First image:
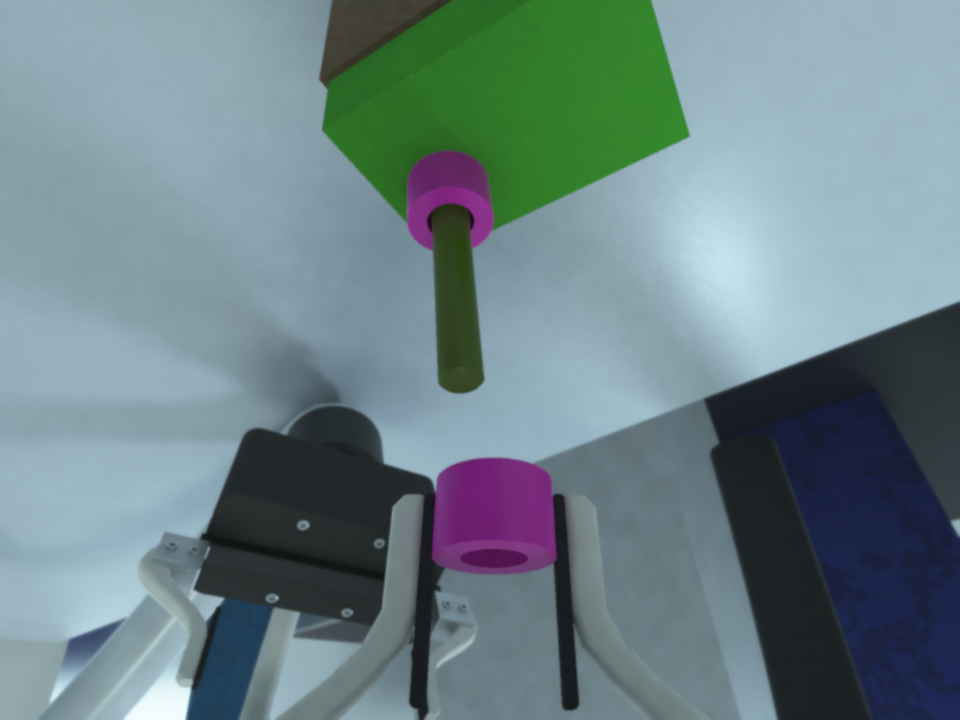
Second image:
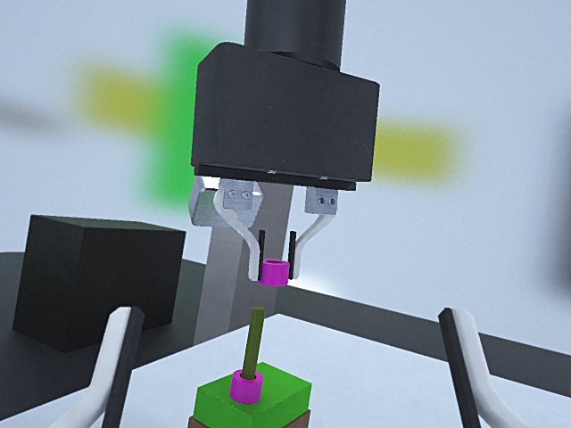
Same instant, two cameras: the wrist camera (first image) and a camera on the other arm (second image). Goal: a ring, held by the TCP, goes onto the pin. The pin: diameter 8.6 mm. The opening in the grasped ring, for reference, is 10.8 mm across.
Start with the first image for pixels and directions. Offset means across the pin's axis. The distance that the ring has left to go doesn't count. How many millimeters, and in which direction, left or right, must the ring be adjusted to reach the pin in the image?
4.4 mm, left
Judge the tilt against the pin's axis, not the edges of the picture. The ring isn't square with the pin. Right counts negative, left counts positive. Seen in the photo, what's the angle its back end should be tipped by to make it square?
-5°
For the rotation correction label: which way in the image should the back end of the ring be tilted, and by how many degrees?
Right, 5°
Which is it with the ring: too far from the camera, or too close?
Too far from the camera, 3.9 mm.
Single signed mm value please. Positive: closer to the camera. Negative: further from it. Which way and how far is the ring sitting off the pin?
-3.9
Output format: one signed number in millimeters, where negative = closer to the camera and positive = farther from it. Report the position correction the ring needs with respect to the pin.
-3.9
